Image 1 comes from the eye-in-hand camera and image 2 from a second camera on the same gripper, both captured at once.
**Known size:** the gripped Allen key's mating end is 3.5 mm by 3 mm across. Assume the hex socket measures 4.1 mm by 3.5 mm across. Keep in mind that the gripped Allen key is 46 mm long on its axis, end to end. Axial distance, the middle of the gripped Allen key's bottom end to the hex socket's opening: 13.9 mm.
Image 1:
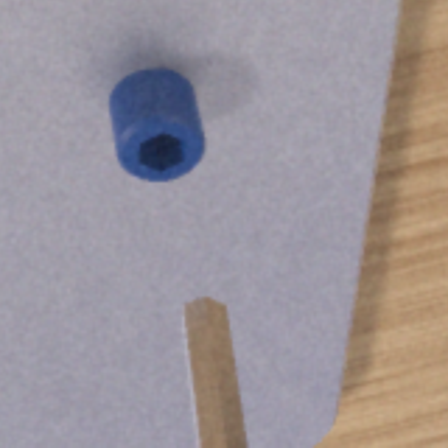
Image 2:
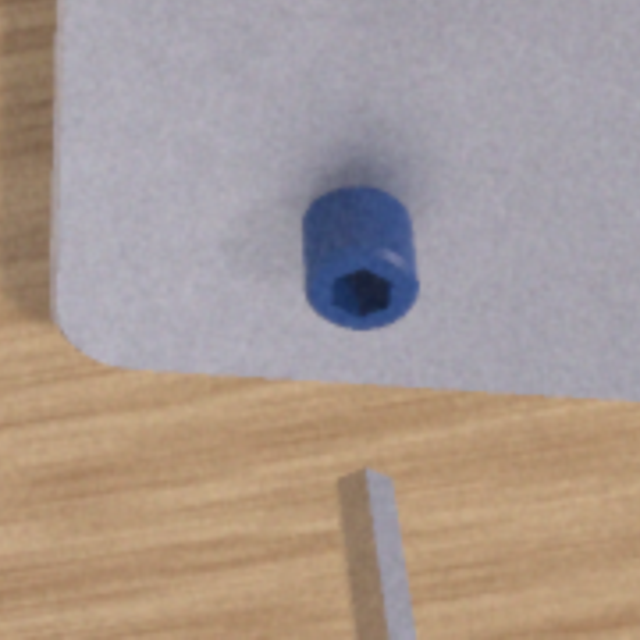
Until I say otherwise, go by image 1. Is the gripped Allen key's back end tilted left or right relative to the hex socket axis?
left
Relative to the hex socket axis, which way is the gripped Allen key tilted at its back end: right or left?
left
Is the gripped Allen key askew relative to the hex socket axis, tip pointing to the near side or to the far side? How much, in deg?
1 degree to the far side
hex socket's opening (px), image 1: [162, 152]
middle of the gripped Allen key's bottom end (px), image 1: [203, 311]
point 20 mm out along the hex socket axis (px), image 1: [208, 386]
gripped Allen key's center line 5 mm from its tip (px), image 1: [212, 375]
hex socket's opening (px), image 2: [361, 293]
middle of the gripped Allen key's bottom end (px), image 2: [363, 486]
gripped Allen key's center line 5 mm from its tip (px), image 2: [374, 568]
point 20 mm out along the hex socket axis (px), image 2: [384, 591]
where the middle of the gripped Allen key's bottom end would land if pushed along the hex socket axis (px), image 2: [349, 288]
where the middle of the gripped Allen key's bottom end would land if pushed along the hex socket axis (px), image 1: [171, 155]
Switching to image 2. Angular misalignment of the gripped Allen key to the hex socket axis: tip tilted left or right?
left
